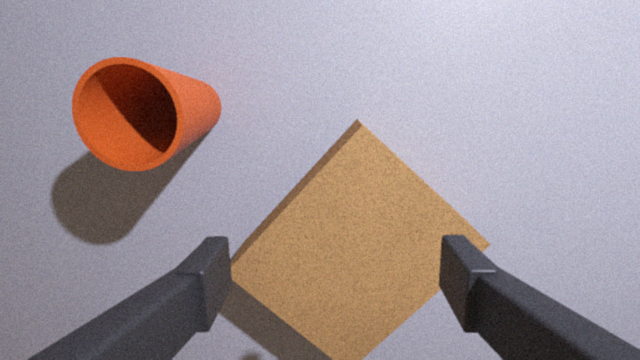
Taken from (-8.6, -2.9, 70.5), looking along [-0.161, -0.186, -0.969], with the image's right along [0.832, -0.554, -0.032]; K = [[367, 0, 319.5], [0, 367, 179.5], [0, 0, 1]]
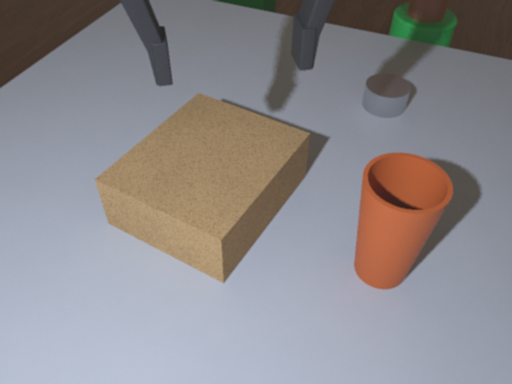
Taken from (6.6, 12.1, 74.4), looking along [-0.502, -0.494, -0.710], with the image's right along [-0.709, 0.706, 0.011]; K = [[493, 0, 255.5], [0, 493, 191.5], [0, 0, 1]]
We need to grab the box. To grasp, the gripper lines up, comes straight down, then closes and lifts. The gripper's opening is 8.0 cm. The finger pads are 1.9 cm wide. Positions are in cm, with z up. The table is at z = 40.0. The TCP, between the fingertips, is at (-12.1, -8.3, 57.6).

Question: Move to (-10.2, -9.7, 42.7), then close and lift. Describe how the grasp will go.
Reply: A finger hits the box on the way in.

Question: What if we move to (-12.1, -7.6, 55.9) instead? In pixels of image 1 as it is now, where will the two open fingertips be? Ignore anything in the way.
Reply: (231, 231) and (420, 230)

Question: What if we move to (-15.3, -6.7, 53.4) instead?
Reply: (182, 230) and (341, 229)

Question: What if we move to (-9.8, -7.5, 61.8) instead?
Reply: (239, 267) and (552, 266)

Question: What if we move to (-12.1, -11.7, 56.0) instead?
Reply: (285, 304) and (467, 304)
